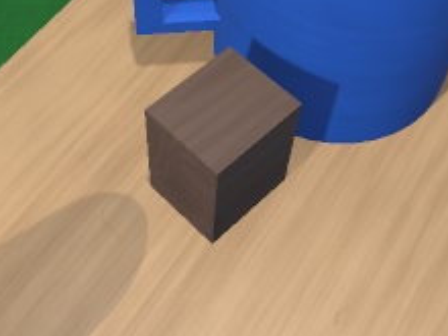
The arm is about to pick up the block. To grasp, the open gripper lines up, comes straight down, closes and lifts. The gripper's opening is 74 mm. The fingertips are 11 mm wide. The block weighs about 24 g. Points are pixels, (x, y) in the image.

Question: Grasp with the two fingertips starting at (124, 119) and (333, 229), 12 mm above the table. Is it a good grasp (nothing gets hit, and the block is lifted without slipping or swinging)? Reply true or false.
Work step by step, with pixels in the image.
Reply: Way in: clear.
The fingers overlap it by 30 mm from their tips.
Width at the pads: 30 mm
Once gripped, the pads press on it about 10° from head-on.
Weight: about 24 g
Center of mass: (220, 147), 2 mm horizontally from the middle of where it's gripped
The pads can hold that.
Answer: true
